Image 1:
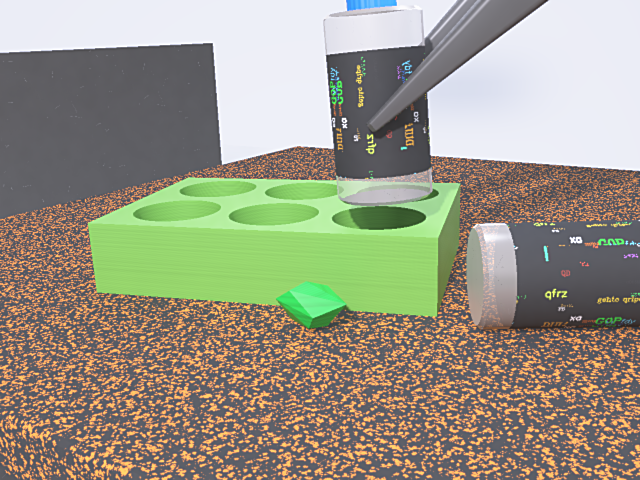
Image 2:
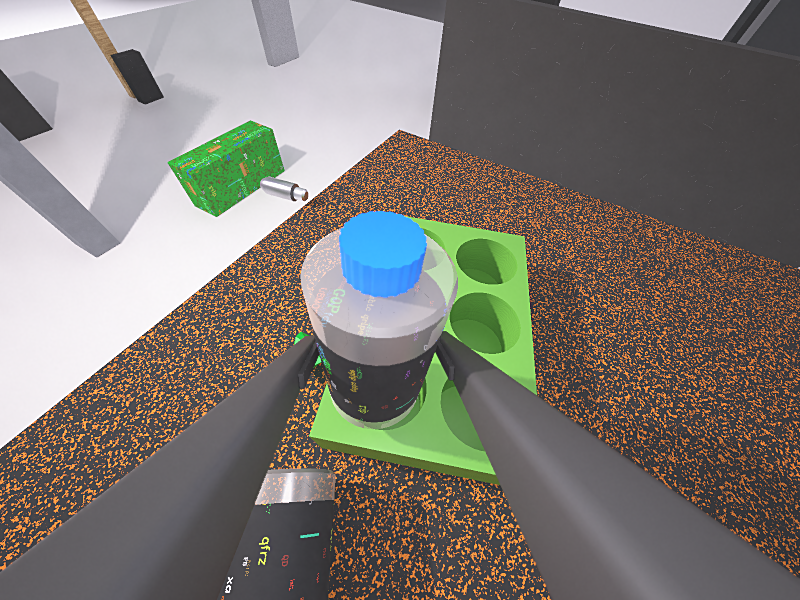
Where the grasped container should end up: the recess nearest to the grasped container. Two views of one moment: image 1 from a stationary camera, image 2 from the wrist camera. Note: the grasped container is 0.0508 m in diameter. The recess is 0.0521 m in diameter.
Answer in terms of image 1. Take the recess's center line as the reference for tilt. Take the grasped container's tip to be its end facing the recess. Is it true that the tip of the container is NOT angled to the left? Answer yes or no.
yes

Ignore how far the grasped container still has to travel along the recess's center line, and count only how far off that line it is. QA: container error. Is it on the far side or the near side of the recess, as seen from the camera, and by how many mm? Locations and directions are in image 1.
Near side, 5.7 mm

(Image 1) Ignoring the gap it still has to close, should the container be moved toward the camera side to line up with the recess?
No

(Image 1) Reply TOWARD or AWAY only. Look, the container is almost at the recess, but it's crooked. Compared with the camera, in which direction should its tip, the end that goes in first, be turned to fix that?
AWAY

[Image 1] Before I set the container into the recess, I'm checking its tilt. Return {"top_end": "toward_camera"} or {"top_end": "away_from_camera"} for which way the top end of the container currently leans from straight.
{"top_end": "away_from_camera"}

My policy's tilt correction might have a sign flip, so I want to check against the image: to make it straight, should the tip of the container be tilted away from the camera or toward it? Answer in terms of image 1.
The tip should be tilted away from the camera.

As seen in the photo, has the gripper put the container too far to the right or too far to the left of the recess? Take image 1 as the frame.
It has put it too far to the right.
